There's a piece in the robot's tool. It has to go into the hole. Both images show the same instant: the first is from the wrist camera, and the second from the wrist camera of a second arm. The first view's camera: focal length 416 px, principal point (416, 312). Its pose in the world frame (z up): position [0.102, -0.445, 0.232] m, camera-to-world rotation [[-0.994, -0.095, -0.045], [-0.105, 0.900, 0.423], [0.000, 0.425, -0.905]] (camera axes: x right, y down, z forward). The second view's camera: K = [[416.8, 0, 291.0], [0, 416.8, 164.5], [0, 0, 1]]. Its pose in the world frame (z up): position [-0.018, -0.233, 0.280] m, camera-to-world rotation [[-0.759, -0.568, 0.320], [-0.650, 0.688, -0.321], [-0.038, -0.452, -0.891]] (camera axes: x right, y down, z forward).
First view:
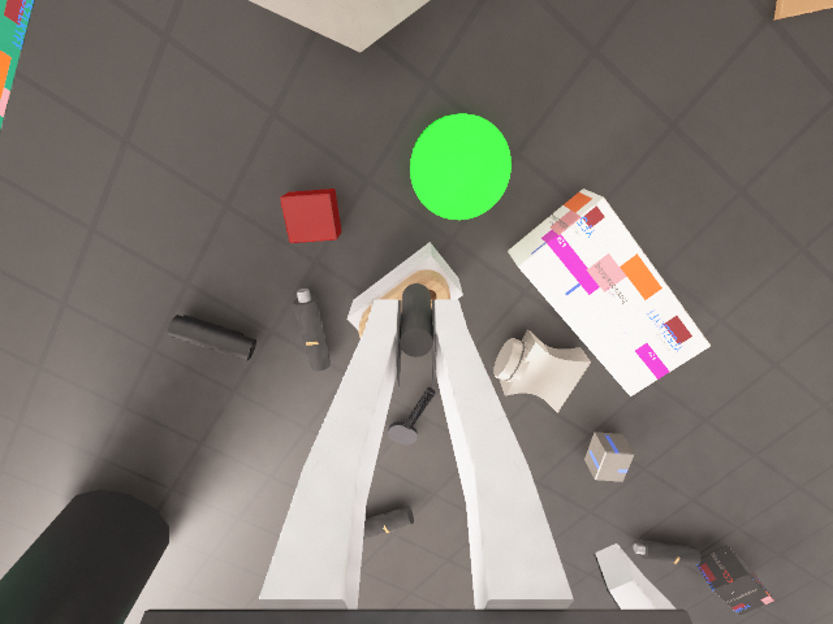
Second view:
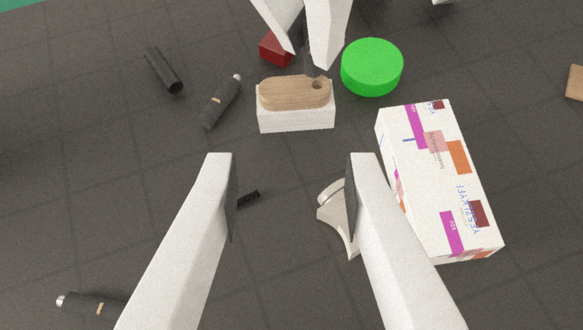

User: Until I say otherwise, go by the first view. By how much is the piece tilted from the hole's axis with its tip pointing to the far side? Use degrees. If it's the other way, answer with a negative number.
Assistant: 0
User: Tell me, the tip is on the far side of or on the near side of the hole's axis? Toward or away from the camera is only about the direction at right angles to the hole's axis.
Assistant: Near side
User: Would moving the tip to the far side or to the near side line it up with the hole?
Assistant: Far side
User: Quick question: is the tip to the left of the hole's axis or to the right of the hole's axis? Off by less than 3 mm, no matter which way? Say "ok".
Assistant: Left
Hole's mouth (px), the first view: (428, 297)
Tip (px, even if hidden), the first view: (416, 291)
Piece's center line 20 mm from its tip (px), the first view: (416, 310)
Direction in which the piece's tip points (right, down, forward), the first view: [0.00, -0.43, 0.91]
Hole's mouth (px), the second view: (317, 84)
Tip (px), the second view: (313, 75)
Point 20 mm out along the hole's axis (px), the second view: (317, 64)
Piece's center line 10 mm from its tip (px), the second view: (313, 65)
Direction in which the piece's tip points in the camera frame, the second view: [0.04, 0.45, 0.89]
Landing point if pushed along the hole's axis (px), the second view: (313, 77)
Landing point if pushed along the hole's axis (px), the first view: (416, 290)
